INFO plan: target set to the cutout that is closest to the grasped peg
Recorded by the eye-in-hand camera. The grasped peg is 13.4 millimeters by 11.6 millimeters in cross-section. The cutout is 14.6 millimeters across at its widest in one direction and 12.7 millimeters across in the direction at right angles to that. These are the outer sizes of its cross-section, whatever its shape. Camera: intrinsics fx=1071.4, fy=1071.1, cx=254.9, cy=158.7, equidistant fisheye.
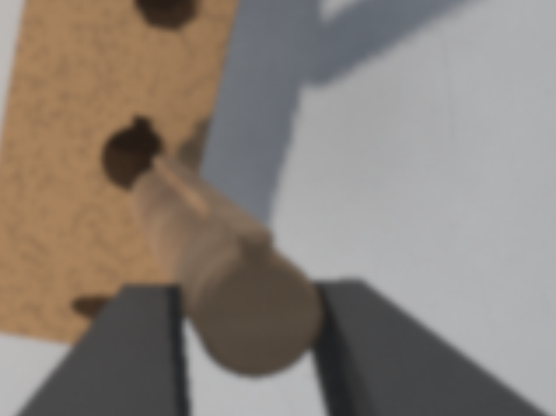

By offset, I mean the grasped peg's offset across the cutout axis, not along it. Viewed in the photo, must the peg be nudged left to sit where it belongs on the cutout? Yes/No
Yes
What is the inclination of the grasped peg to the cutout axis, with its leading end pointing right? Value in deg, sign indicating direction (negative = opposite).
-4
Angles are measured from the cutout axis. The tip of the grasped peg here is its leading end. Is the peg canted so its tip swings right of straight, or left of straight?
Left
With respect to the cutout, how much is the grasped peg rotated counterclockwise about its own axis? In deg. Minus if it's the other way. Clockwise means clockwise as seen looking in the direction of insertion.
12
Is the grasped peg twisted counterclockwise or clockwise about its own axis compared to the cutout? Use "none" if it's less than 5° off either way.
Counterclockwise
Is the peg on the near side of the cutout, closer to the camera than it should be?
No
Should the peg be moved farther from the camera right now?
No
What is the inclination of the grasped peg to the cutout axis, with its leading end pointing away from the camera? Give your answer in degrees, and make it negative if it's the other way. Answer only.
11
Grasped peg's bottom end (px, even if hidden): (164, 200)
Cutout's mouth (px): (135, 158)
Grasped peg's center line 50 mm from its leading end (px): (201, 246)
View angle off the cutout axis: 16°
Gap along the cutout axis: 13.2 mm
